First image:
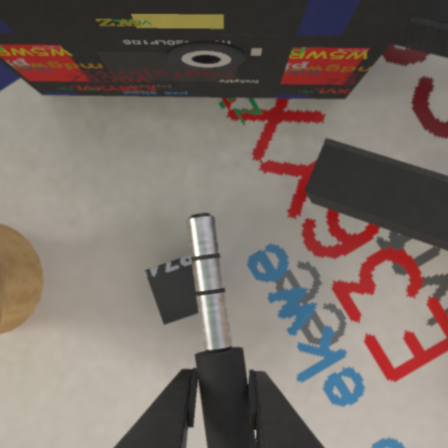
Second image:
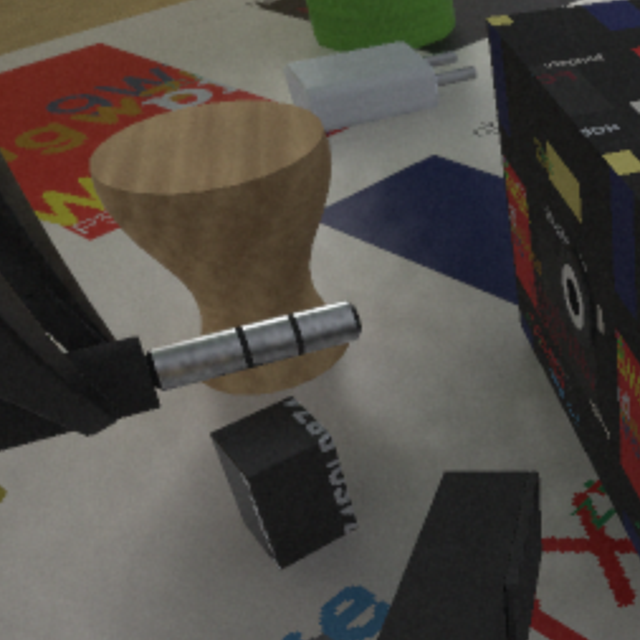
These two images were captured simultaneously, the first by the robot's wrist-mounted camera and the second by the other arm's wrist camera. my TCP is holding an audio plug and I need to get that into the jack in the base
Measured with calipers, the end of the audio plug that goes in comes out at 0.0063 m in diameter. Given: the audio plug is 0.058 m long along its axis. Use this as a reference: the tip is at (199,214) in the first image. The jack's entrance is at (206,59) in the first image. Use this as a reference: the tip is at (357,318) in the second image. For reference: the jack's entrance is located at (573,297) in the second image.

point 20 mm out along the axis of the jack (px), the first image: (204,149)
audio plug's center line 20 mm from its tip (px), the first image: (212,305)
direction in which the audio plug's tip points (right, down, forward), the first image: [-0.14, -0.99, 0.03]
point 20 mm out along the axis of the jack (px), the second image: (455,323)
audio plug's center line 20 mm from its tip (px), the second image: (222,353)
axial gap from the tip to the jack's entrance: 34.9 mm
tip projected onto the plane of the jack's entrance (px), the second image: (570,272)
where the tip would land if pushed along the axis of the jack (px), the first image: (203,52)
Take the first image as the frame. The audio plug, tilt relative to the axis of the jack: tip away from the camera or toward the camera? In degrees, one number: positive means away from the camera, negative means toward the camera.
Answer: +4
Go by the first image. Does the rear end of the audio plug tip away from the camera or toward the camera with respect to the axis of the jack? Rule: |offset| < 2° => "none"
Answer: toward
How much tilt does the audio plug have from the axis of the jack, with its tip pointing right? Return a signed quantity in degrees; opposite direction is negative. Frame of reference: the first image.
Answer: -9
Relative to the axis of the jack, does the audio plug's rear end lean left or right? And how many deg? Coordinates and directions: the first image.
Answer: 9° right
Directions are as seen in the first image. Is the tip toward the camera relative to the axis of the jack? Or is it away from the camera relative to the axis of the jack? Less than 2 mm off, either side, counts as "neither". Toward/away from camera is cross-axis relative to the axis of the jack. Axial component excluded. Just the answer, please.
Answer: toward
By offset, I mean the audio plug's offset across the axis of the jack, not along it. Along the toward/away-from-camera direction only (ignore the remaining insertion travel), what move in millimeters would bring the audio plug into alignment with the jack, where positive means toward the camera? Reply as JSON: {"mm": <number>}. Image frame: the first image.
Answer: {"mm": -4.4}
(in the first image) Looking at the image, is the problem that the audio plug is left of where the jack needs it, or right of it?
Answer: It's left of it.
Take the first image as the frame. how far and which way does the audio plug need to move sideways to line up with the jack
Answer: 0.7 mm right
